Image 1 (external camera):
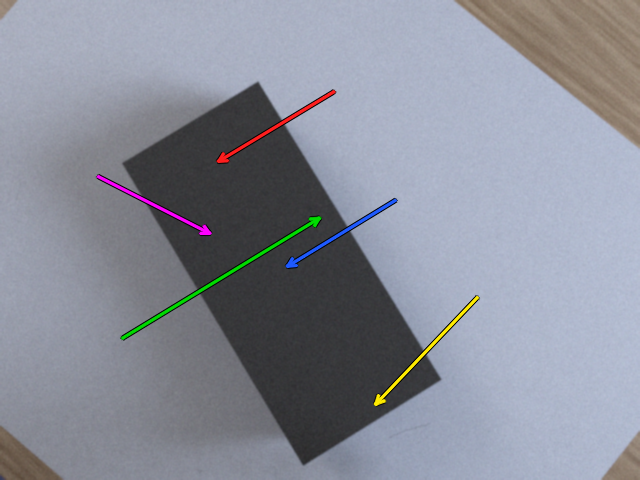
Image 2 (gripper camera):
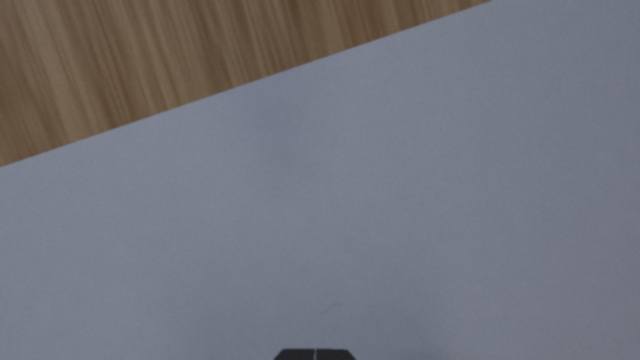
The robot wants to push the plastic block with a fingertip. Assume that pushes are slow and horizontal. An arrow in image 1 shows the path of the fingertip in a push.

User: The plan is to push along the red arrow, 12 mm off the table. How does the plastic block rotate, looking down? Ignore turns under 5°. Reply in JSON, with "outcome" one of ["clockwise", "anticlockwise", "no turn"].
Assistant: {"outcome": "anticlockwise"}

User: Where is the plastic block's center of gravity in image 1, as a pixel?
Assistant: [283, 269]
